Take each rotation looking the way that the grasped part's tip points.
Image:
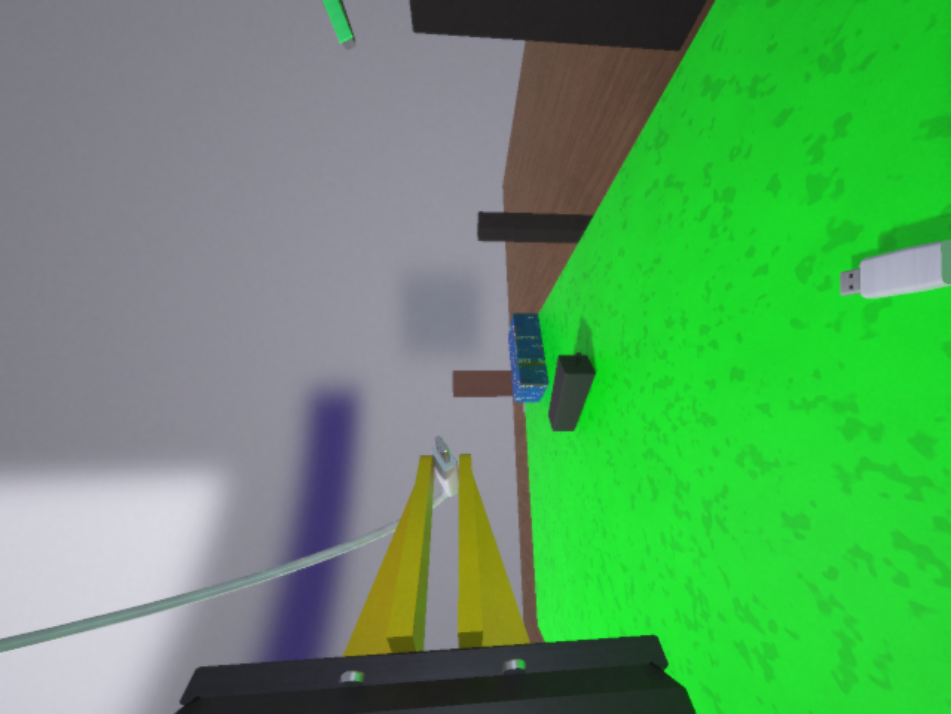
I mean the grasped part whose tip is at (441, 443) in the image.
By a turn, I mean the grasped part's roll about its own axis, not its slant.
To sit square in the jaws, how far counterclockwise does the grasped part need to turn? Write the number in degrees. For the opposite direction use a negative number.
29
